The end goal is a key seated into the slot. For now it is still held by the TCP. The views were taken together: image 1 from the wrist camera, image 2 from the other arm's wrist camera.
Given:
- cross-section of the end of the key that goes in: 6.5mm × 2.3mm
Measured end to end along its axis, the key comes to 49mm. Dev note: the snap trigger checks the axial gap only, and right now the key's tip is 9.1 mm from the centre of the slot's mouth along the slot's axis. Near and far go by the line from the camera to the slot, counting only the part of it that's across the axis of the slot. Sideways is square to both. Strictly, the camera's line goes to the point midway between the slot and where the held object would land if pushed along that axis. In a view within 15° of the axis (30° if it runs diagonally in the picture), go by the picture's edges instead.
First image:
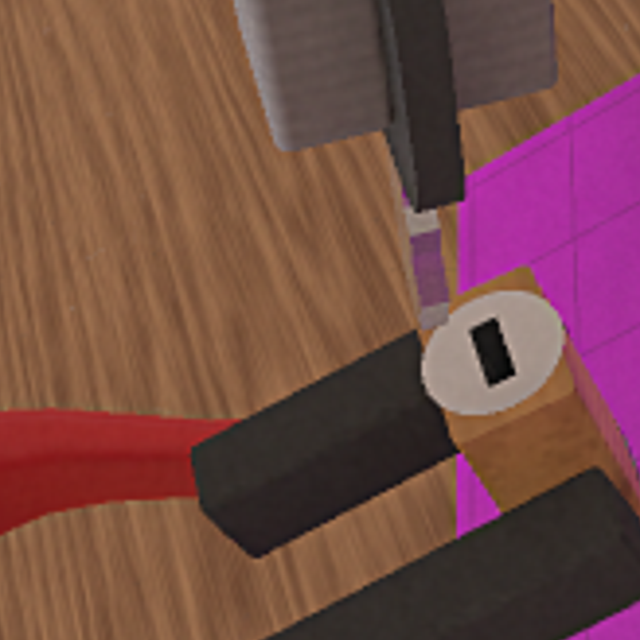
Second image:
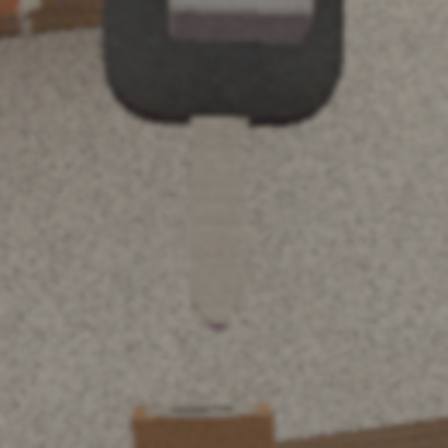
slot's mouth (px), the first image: (492, 351)
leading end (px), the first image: (431, 318)
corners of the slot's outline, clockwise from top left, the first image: (468, 329), (496, 316), (517, 374), (488, 388)
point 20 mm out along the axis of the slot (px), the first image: (403, 206)
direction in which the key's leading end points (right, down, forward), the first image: [0.00, 0.71, 0.71]
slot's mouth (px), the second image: (201, 410)
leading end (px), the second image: (219, 326)
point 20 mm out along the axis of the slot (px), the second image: (197, 223)
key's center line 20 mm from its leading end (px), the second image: (221, 144)
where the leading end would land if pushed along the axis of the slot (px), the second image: (221, 412)
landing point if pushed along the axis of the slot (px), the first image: (471, 381)

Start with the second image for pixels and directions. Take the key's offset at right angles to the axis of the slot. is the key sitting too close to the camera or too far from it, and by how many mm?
too close to the camera, 2 mm

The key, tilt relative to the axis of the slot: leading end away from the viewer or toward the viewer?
toward

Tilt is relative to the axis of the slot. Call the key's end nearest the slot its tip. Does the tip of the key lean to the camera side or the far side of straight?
It leans to the camera side, by 16°.

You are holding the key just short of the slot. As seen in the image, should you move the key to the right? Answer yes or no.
No

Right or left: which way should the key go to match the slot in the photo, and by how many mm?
Left, 2 mm

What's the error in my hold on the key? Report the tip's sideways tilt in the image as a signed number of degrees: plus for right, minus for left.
-2°

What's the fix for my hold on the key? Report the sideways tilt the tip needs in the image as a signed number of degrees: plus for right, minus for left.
2°

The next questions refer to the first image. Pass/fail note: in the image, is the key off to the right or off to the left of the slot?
Off to the left

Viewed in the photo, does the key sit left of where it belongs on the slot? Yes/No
Yes
